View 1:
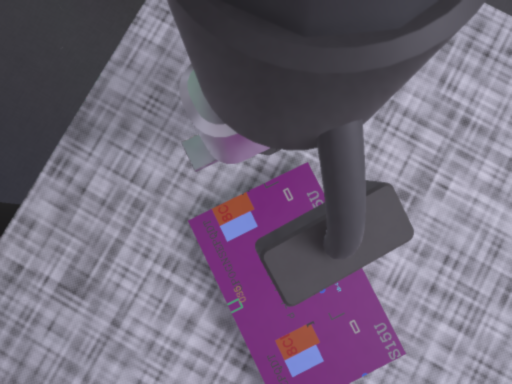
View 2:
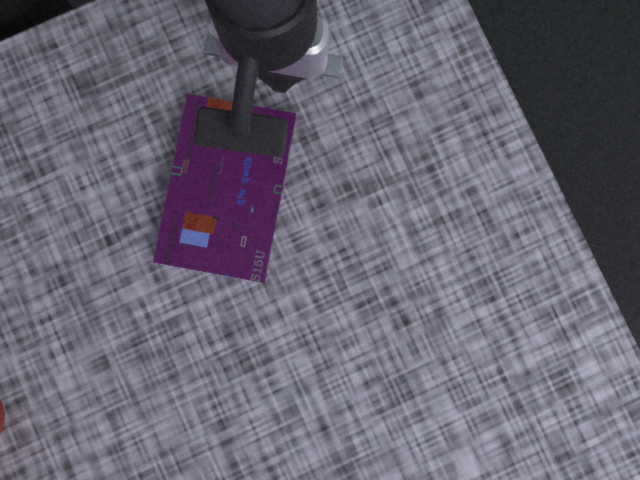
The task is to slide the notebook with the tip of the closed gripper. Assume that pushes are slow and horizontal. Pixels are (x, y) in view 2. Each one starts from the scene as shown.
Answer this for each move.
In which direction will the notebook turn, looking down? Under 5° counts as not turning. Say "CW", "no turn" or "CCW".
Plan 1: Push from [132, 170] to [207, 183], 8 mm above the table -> no turn
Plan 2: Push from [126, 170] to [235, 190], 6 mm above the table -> no turn
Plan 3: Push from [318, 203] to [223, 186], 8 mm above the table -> no turn
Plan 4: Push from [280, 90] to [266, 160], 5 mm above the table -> CW
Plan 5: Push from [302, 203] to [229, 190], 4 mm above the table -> no turn
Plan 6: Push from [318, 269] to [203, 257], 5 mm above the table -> CW
